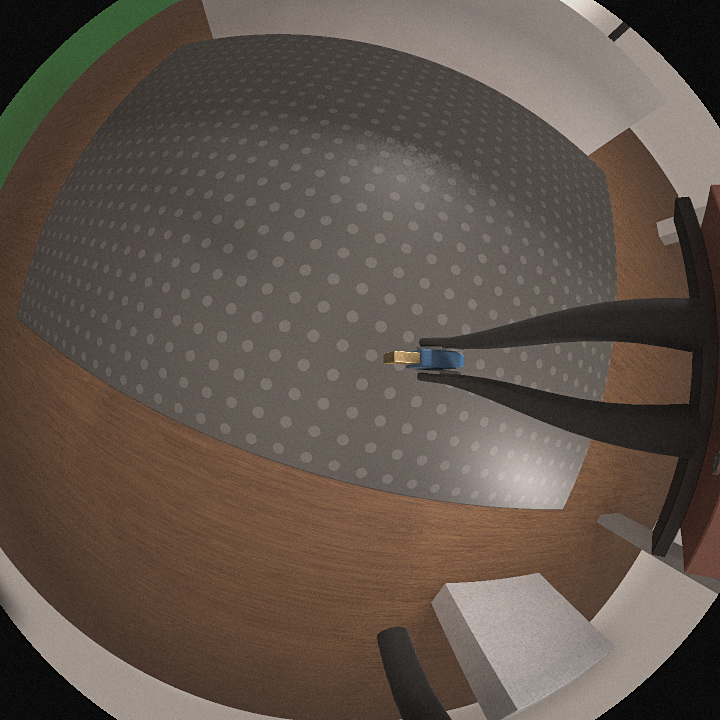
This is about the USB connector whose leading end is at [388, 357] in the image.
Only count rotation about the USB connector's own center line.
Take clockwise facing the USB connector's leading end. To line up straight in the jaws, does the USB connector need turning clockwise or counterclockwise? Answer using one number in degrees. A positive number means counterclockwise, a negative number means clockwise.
-6
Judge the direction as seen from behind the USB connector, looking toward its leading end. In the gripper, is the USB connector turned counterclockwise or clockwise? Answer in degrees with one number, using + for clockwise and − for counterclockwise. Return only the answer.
6
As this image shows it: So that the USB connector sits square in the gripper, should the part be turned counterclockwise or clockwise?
Clockwise
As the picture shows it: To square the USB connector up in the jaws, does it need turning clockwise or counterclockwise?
Clockwise
